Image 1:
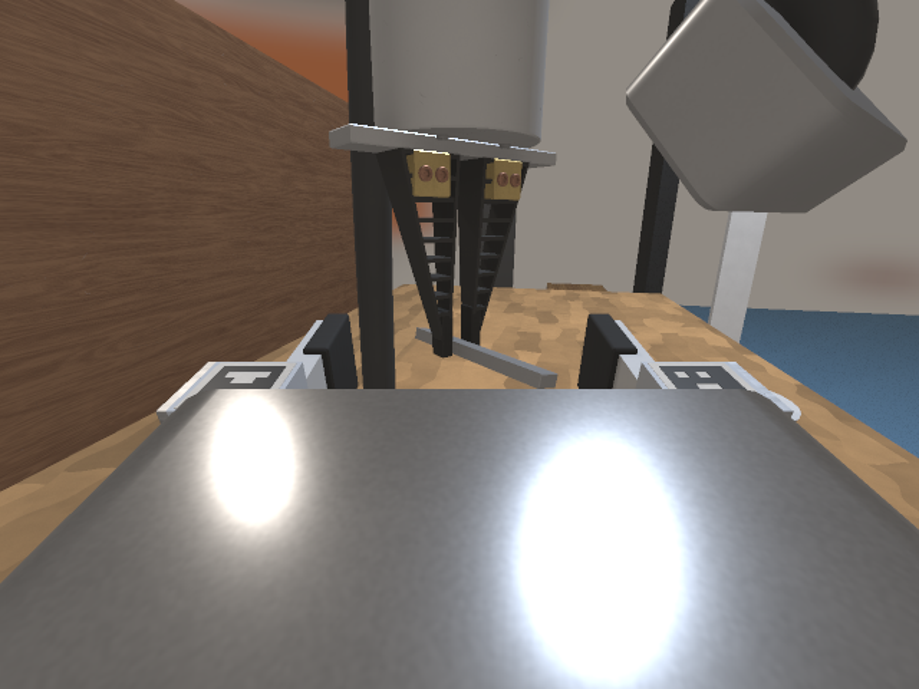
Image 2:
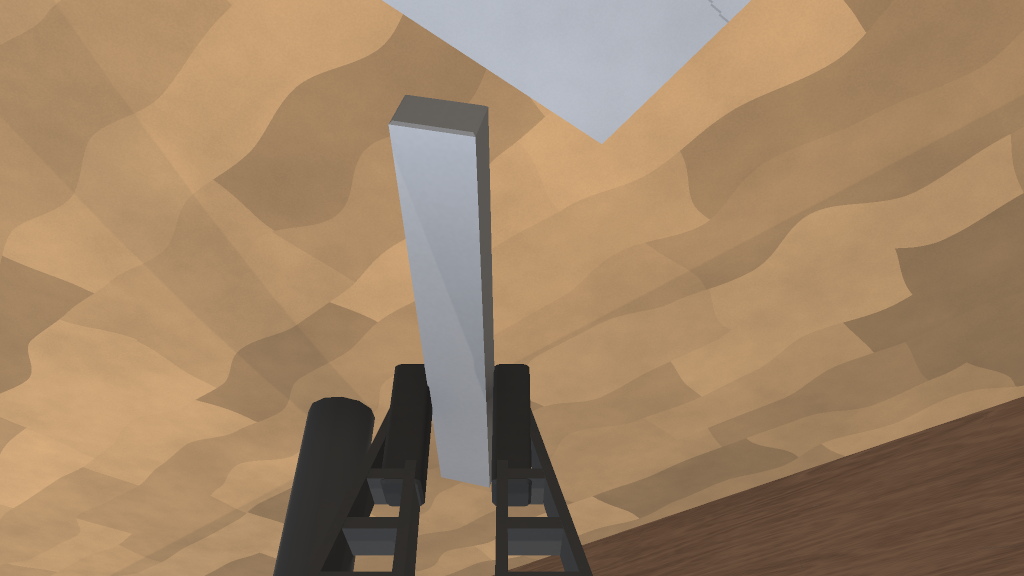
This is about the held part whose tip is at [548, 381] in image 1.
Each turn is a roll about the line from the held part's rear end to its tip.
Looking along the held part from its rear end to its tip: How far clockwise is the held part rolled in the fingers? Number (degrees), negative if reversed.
-12.9
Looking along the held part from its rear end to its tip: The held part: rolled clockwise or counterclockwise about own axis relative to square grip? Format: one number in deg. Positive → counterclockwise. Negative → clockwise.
12.9
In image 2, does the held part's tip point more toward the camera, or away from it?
toward
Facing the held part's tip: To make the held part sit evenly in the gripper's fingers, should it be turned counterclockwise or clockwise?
counterclockwise
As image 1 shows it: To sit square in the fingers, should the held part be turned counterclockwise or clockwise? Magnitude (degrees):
counterclockwise, 12.9 deg
